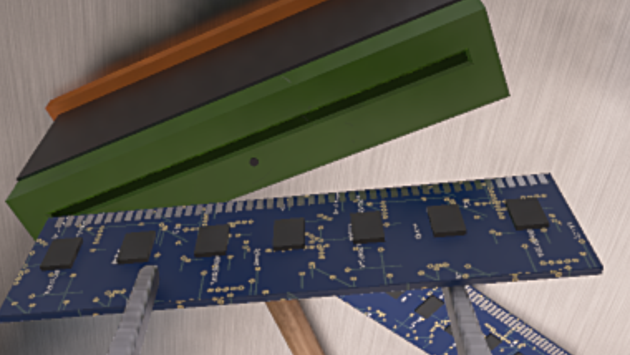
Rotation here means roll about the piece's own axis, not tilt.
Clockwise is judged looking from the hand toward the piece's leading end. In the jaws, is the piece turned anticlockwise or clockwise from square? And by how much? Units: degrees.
anticlockwise, 6°
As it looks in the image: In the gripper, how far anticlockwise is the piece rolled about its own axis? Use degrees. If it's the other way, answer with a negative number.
6
